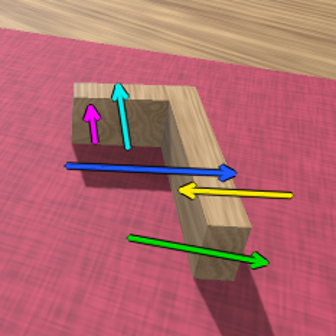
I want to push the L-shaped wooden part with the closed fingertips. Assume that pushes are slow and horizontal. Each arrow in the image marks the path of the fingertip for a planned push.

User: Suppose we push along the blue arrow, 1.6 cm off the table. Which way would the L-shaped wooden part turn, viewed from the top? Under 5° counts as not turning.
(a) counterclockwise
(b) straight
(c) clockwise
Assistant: a
